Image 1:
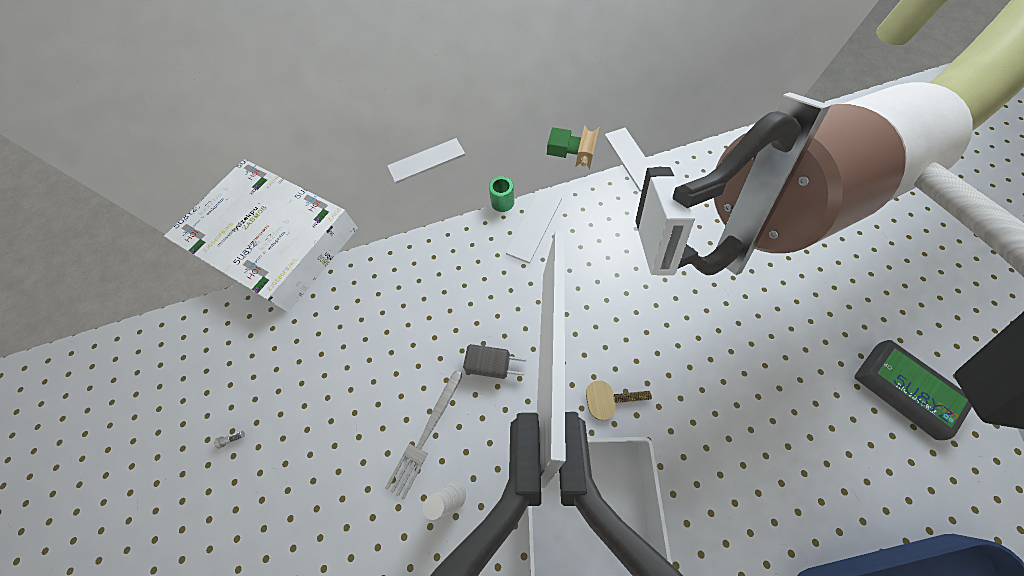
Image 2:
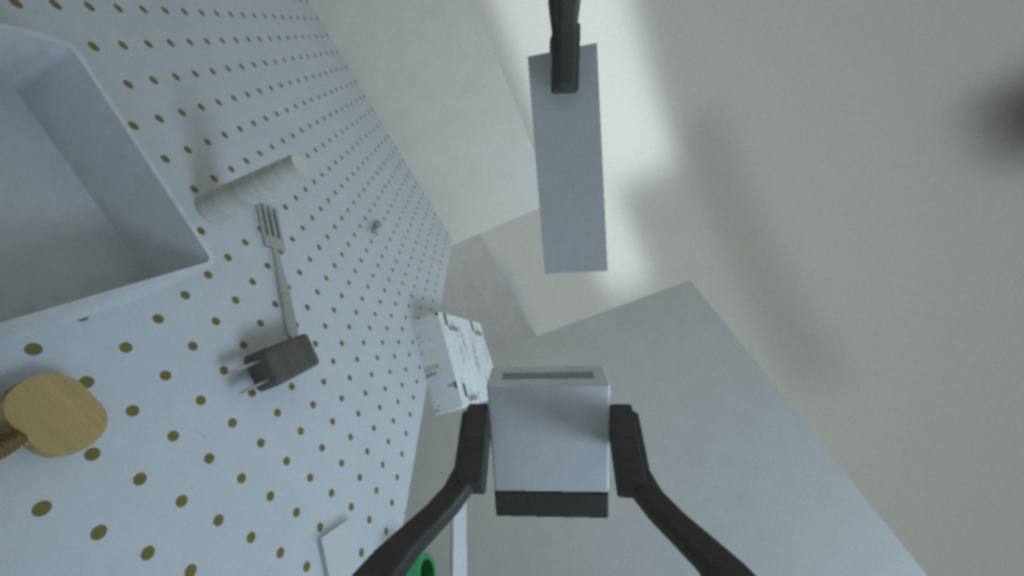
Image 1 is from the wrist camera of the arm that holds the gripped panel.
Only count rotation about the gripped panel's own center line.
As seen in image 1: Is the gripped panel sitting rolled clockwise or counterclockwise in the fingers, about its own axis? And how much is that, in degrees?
12° clockwise
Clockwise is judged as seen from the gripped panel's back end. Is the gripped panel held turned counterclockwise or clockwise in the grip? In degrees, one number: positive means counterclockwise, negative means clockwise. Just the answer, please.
-12
